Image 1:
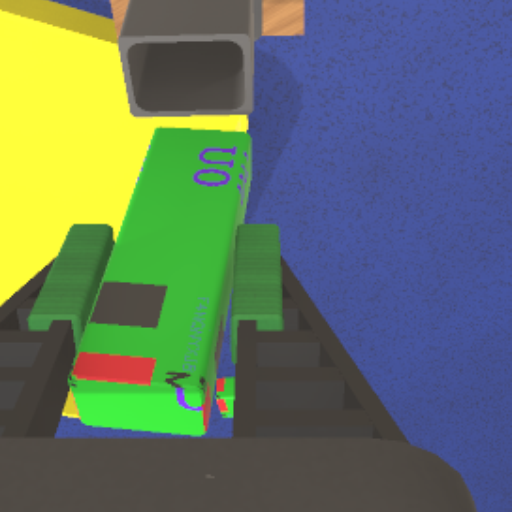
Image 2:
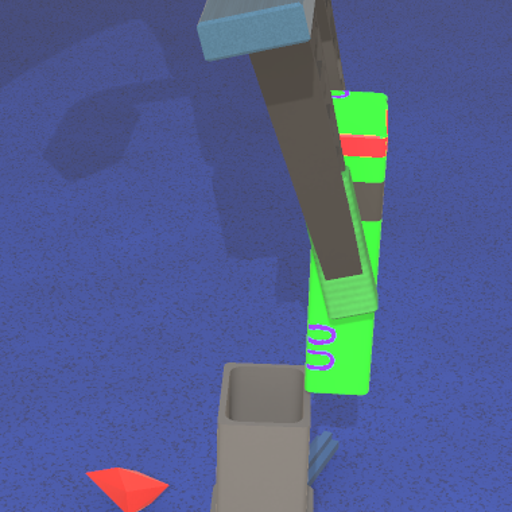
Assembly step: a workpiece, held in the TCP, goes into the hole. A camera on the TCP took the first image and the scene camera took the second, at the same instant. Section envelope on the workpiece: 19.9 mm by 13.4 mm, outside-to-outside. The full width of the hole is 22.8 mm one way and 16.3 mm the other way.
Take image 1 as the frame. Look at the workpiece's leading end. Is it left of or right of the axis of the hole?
Right
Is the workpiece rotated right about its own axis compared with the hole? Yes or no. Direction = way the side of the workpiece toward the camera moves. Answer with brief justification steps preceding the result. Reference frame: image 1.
Across its tip, its midline runs from [156, 150] to [251, 157]
Matched to the hole, that would run from [157, 151] to [251, 155]
So it's rolled about 2° right
=> Yes
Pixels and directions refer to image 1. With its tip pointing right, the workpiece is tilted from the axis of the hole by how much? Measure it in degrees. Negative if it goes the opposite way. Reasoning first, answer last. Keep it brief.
Tip at [203, 153]
50 mm back along its center line: [152, 352]
If it were straight, that would be at [185, 353]
The difference has a component of 32.4 px left
At about 6.37 px/mm, that's 32.4 / 6.37 = 5.1 mm
Its rear end leans asin(5.1 / 50) = 6° that way, so its tip points right
=> 6
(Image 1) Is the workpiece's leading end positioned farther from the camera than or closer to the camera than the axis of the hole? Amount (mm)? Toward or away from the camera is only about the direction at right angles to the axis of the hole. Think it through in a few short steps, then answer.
Image 1: tip at [203, 153], hole at [187, 77]
Image 2: tip at [337, 366], hole at [265, 393]
Let g be the gap along the axis, d the offset away from image 1's camera, and s the offset to the right in image 1
s ≈ 5.0 mm
In image 1 it looks 15.0 mm out along the axis: 0.55 g + 0.83 d - 0.03 s = 15.0
In image 2 it looks 6.1 mm out along the axis: 0.86 g - 0.1 d + 0.5 s = 6.1
Solving: g = 5.9 mm, d = 14.4 mm
=> 14.4 mm farther
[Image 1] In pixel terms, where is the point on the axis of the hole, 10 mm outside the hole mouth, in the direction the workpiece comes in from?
[183, 106]
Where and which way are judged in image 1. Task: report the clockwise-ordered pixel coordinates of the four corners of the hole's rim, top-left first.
[124, 43], [242, 40], [246, 109], [136, 112]
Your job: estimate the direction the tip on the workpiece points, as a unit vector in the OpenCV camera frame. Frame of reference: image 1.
[0.10, -0.67, 0.74]
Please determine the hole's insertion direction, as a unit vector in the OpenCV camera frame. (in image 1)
[0.00, -0.67, 0.74]
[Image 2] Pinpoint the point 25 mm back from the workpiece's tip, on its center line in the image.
[343, 267]
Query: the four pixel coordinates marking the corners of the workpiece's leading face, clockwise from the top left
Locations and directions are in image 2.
[307, 338], [368, 342], [368, 396], [303, 393]
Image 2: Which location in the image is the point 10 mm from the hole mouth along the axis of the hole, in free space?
[267, 352]
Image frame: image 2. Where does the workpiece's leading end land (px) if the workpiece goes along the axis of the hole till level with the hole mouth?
[336, 390]
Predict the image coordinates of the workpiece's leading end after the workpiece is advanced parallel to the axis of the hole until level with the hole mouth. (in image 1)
[205, 136]
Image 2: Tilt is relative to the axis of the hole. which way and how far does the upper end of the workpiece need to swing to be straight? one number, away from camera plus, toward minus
+6°
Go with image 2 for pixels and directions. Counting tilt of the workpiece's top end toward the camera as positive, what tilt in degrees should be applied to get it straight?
-6°
